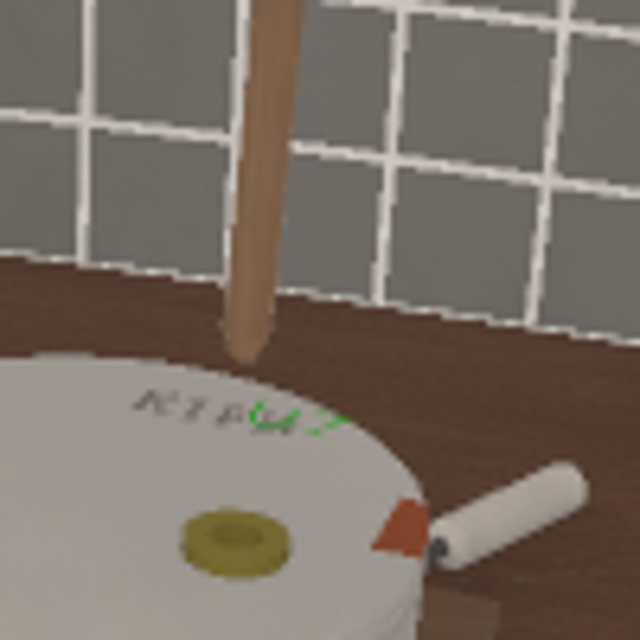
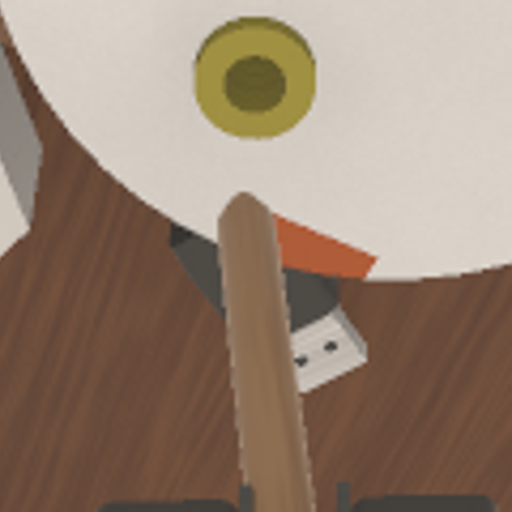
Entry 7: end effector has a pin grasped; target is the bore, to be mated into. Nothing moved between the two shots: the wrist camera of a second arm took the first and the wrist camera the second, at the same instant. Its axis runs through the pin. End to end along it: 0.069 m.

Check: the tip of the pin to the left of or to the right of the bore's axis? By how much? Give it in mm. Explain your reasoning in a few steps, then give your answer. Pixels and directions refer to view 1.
Leading end at (243, 357), bore at (236, 535)
Gap along the axis ≈ 24.3 mm
Pushed straight in, it lands at (230, 538)
Its miss has a component of 5.8 px to the left
Scale that way ≈ 8.04 px/mm
Offset = 5.8 / 8.04 = 0.7 mm
Final answer: left, 0.7 mm
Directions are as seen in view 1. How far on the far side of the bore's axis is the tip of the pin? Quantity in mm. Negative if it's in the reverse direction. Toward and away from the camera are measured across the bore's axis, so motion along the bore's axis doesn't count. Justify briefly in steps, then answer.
View 1: leading end at (243, 357), bore at (236, 535)
View 2: leading end at (243, 203), bore at (254, 85)
Let g be the gap along the axis, d the offset away from view 1's camera, and s the offset to the right in view 1
s ≈ -0.7 mm
In view 1 it looks 21.0 mm out along the axis: 0.88 g + 0.47 d = 21.0
In view 2 it looks -0.9 mm across the axis (right is positive): 0.99 d - 0.14 s = -0.9
Solving: g = 24.4 mm, d = -1.0 mm
Final answer: -1.0
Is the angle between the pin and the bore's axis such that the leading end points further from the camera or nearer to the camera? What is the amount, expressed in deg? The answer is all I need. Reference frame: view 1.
nearer, 6°
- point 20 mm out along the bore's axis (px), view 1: (247, 388)
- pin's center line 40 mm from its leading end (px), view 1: (277, 23)
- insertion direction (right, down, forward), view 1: [-0.01, 0.89, 0.46]
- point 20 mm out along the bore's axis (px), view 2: (252, 186)
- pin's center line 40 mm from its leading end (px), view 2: (277, 482)
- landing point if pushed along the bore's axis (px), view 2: (246, 77)
